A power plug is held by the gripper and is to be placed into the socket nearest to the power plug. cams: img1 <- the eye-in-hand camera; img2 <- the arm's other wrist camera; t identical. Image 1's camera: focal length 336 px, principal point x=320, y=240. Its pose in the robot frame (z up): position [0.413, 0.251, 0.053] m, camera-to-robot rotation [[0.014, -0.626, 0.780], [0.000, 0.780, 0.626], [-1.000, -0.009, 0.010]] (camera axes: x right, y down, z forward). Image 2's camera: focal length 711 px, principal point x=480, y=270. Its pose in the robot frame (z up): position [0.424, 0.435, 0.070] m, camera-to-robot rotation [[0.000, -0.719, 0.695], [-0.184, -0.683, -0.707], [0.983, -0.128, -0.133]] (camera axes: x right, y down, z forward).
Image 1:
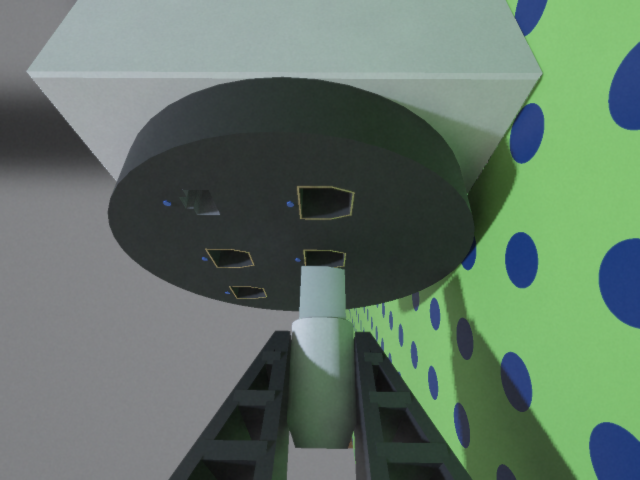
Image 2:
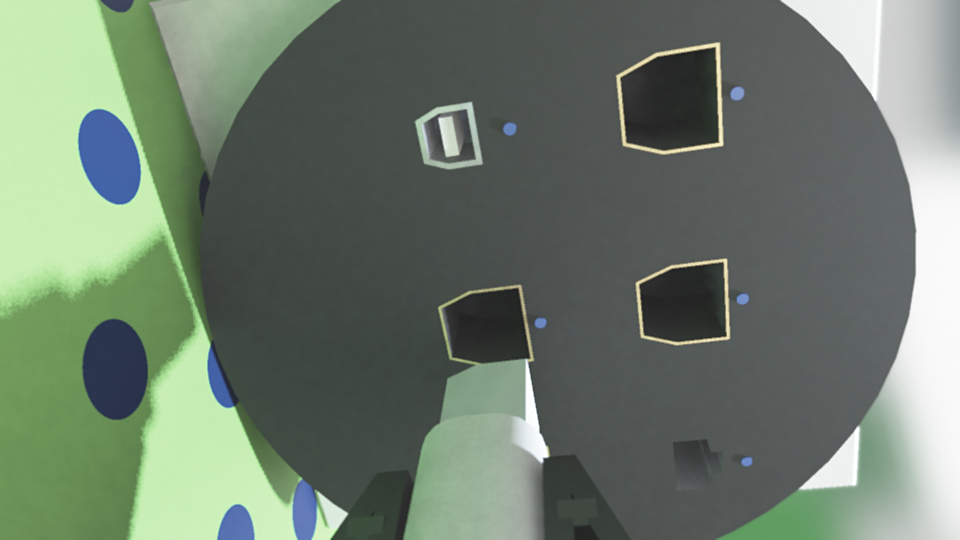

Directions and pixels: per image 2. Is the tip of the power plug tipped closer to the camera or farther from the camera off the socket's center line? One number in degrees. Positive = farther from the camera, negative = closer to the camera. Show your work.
If it were straight, the power plug would be seen about 35° from end-on
It's seen about 37° from end-on
Its back end leans 37 - 35 = 2° farther from the camera, so its tip points closer to the camera
Answer: -2
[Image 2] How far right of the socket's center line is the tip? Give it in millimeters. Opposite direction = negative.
2.6
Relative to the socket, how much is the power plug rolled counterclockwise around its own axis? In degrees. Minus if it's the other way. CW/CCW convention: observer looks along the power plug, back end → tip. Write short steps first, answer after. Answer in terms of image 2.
Across its tip, its midline runs from x=453, y=401 to x=532, y=392
Matched to the socket, that would run from x=453, y=401 to x=532, y=392
So it's rolled about 0°
Answer: 0
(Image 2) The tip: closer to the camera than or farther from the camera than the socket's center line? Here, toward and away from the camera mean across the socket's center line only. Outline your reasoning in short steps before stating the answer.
Image 2: tip at x=492, y=397, socket at x=485, y=328
Image 1: tip at x=323, y=275, socket at x=324, y=259
Let g be the gap along the axis, d the offset away from image 2's camera, and s the offset to the right in image 2
s ≈ 2.6 mm
In image 2 it looks 11.6 mm out along the axis: 0.5 g + 0.87 d - 0.02 s = 11.6
In image 1 it looks 5.4 mm out along the axis: 0.9 g - 0.43 d - 0.11 s = 5.4
Solving: g = 10.0 mm, d = 7.7 mm
Answer: farther
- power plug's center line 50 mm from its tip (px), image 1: x=321, y=447
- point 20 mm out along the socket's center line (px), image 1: x=324, y=311
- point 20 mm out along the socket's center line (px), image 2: x=477, y=391
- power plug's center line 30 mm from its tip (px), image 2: x=482, y=529
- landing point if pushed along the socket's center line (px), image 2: x=495, y=365
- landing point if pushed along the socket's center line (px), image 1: x=323, y=249
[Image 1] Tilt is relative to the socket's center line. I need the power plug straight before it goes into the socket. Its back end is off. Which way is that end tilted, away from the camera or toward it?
Toward the camera.
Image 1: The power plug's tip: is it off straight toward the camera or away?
Away, by 2°.
